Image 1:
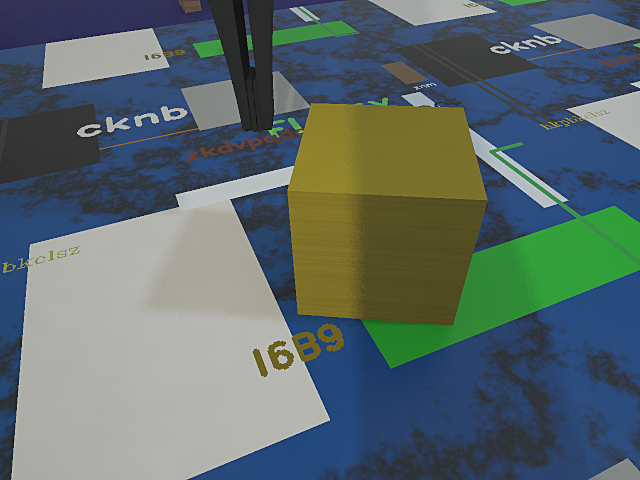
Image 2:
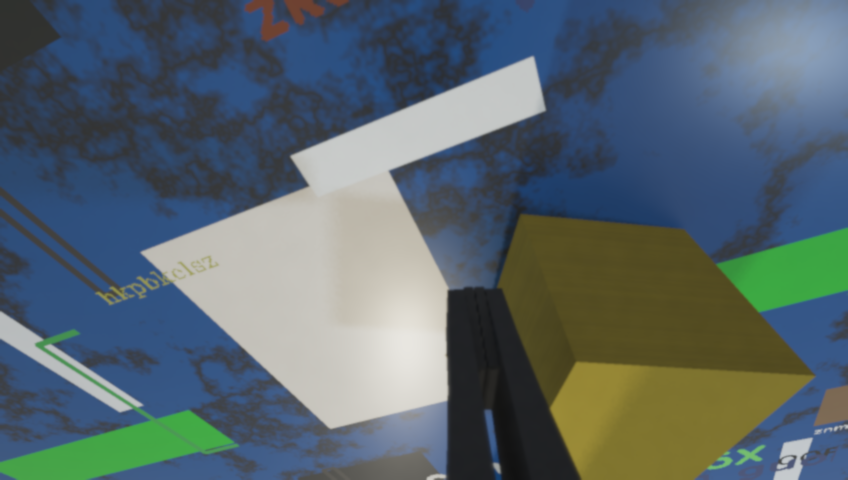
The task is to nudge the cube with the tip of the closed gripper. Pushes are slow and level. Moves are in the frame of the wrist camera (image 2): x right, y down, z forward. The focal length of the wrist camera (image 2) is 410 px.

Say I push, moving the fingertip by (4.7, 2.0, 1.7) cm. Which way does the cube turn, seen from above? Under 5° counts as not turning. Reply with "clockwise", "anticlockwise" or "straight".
clockwise

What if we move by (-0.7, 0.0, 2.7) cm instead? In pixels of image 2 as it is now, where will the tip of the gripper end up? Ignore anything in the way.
(437, 293)

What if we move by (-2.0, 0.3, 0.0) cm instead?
(388, 318)

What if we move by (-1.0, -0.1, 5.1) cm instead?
(428, 281)

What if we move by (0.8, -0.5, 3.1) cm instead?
(485, 277)
